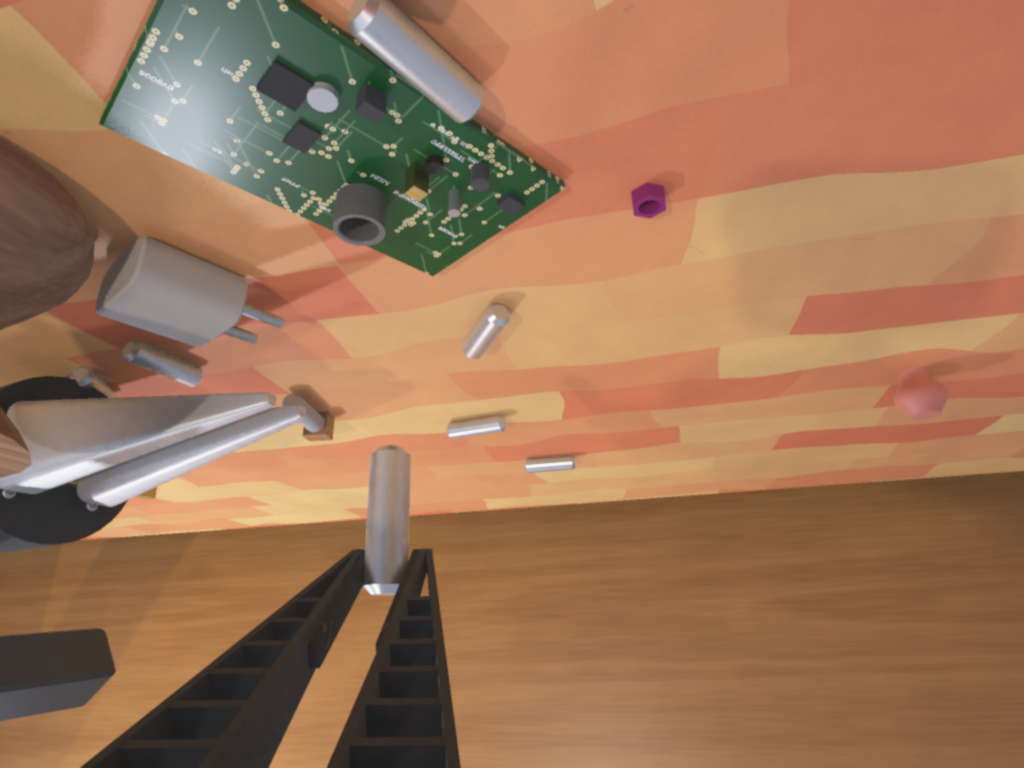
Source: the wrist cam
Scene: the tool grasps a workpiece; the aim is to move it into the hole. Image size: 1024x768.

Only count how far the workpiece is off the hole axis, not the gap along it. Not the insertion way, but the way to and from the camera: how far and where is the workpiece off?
1.1 mm too far from the camera
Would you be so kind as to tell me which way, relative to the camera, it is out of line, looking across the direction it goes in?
Away from the camera
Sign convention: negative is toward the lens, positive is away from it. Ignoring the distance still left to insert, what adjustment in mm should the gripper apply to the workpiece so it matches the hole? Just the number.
-1.1
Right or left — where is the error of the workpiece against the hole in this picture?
Right
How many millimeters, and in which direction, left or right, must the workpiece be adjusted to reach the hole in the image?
12.4 mm, left
